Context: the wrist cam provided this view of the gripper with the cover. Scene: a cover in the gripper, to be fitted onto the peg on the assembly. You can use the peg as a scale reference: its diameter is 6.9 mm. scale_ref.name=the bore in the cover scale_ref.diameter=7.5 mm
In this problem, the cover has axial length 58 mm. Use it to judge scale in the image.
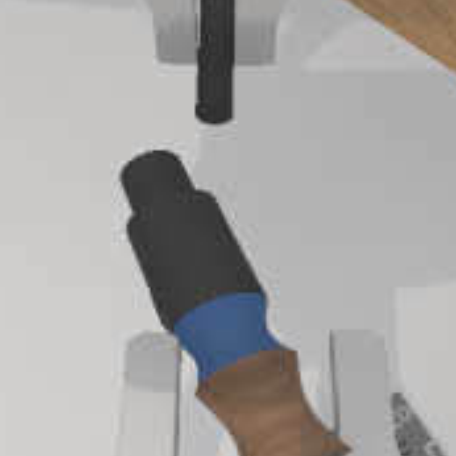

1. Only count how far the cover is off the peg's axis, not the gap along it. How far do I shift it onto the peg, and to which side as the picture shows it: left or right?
11 mm to the right
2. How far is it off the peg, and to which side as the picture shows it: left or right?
11 mm to the left
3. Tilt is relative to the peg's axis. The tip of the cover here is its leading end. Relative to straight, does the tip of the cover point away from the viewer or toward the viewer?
away
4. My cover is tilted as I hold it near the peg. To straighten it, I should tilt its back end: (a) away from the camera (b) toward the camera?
a
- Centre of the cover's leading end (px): (150, 170)
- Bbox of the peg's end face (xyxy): [195, 103, 233, 124]
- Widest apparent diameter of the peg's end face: 38 px
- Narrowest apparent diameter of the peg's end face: 21 px
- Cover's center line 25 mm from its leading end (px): (203, 288)
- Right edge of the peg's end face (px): (233, 115)
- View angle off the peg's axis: 56°
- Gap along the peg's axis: 13 mm
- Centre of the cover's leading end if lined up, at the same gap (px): (213, 173)
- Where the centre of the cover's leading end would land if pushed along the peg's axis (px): (155, 111)
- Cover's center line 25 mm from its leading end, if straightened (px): (140, 303)
